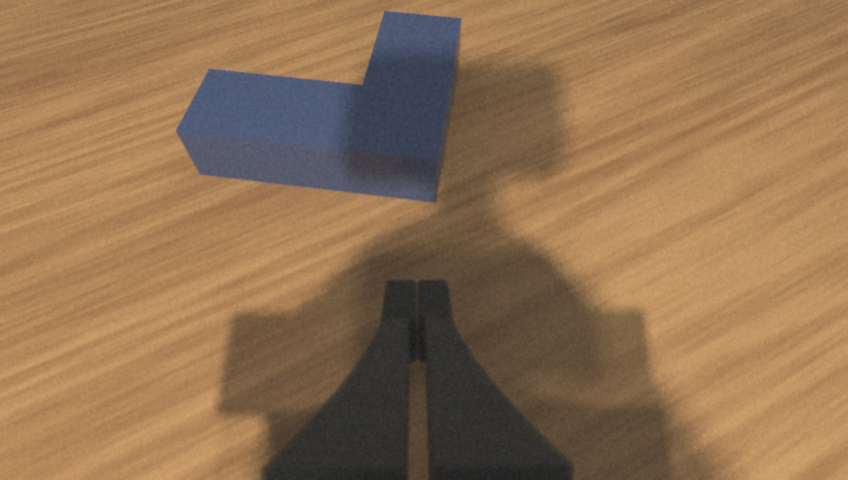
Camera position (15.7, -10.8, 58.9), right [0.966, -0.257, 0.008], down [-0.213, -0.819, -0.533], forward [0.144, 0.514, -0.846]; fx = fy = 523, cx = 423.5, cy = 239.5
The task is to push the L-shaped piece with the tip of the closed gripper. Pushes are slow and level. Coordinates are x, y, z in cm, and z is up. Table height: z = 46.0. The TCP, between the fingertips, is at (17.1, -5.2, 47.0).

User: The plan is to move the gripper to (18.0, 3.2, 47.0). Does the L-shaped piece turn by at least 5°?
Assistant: Yes.
